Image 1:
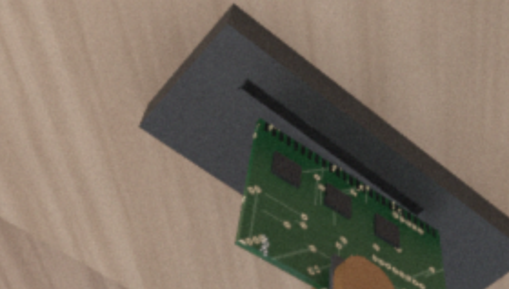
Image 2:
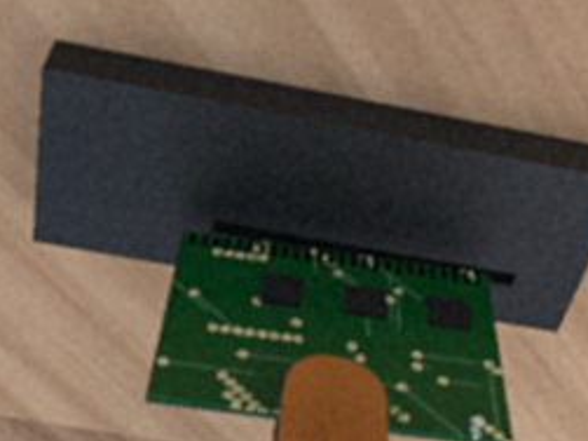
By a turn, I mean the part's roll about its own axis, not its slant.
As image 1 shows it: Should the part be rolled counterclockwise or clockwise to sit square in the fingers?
Clockwise

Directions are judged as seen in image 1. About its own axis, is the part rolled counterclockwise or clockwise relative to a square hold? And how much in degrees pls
Counterclockwise, 3 degrees

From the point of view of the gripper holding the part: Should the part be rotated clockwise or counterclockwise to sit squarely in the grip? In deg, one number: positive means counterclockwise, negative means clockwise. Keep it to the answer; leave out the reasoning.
-3
